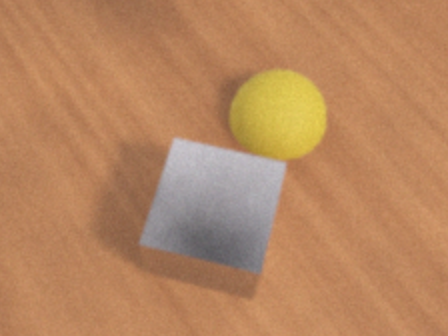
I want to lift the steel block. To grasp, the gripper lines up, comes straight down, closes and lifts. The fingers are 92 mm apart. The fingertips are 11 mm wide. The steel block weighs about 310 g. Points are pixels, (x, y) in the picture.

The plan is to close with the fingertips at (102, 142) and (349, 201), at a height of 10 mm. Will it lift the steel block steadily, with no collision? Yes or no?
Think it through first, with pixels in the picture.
Way in: clear.
The fingers overlap it by 15 mm from their tips.
Width at the pads: 38 mm
Once gripped, the pads press on it head-on.
Weight: about 310 g
Center of mass: (214, 219), 19 mm horizontally from the middle of where it's gripped
The pads can hold that.
Answer: Yes
